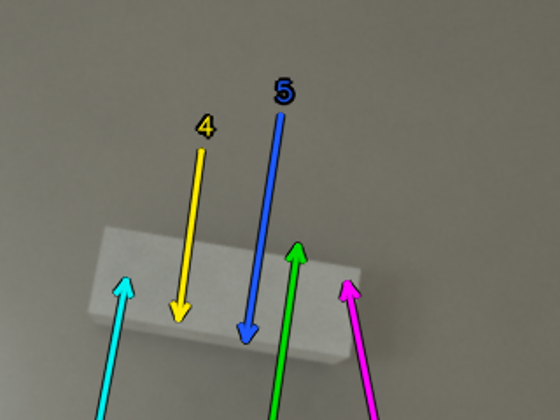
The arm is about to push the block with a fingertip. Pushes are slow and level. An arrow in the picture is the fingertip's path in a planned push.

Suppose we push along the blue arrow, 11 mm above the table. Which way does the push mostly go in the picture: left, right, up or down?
down

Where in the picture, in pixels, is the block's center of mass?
(222, 297)

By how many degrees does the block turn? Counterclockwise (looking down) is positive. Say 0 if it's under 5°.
-27
